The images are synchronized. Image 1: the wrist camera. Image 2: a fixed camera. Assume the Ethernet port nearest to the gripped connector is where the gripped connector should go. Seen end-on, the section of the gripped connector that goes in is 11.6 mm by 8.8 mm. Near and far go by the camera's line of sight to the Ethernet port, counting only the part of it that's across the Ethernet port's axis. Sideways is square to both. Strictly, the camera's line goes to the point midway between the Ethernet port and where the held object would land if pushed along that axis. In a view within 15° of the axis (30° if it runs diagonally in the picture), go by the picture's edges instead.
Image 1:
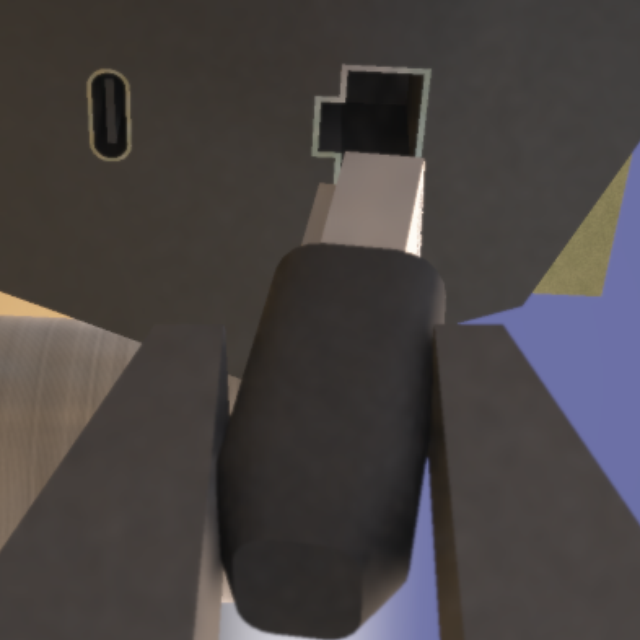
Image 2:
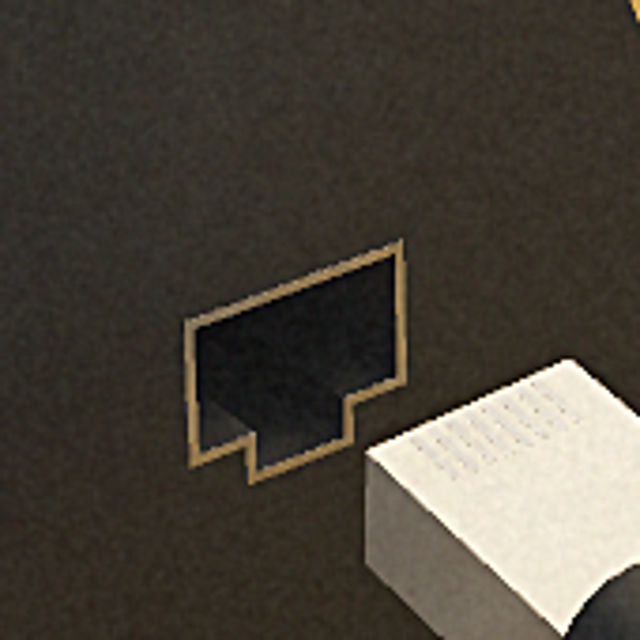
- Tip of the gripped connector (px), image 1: [383, 211]
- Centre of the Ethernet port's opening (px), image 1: [380, 129]
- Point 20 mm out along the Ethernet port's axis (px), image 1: [387, 258]
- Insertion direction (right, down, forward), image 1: [0.00, -0.65, 0.76]
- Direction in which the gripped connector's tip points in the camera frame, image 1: [0.15, -0.63, 0.76]
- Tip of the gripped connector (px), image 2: [464, 457]
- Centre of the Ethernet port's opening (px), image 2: [296, 353]
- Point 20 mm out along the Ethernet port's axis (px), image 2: [558, 536]
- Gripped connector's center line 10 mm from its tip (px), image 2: [601, 582]
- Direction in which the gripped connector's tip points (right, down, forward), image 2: [-0.52, -0.43, 0.74]
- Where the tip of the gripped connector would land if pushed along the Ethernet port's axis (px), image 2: [309, 348]
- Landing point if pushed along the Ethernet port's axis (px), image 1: [379, 136]
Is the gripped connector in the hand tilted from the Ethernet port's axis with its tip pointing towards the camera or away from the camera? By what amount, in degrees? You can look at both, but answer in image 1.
Away, 1 degree
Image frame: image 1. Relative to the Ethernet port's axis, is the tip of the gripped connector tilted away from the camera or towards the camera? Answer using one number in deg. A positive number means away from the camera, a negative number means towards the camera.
+1
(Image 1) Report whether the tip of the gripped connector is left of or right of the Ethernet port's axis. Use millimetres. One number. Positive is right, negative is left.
-0.1
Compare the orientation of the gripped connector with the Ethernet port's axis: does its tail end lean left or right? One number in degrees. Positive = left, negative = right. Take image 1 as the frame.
+9
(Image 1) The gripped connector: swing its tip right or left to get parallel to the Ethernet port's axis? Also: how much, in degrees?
Left, 9 degrees
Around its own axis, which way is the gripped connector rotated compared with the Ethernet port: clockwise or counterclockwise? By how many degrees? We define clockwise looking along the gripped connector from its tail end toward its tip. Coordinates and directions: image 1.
Counterclockwise, 3 degrees
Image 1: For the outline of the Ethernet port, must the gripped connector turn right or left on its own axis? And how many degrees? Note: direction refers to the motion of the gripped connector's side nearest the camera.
Right, 3 degrees
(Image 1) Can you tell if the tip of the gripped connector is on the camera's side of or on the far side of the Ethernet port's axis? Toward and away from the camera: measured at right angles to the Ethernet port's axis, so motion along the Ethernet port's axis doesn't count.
Far side
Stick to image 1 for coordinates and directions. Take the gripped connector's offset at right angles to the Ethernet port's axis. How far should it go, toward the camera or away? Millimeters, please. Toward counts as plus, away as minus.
+0.7 mm
